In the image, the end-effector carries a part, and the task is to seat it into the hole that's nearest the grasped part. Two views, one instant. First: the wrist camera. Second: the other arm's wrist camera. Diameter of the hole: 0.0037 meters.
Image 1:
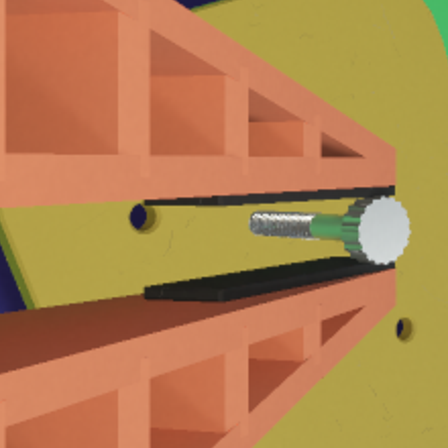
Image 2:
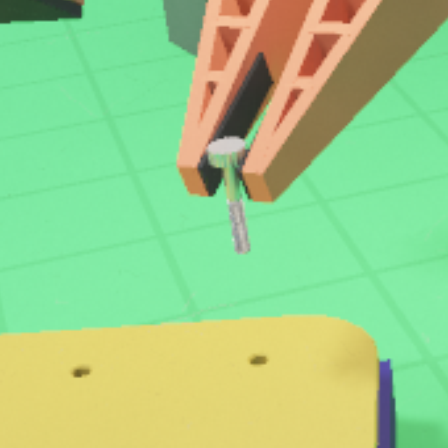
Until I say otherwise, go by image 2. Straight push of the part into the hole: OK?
Yes. It's lined up and straight, so guide it straight in.
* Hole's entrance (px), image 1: x=145, y=216
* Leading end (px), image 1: x=258, y=222
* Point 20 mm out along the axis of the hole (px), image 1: x=237, y=221
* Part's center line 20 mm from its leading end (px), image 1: x=374, y=229
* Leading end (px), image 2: x=242, y=250
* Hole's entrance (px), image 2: x=258, y=359
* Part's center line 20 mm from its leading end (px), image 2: x=227, y=153
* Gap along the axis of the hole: 24.1 mm
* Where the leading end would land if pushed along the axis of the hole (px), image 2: x=258, y=359
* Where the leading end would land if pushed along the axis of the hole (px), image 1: x=144, y=216
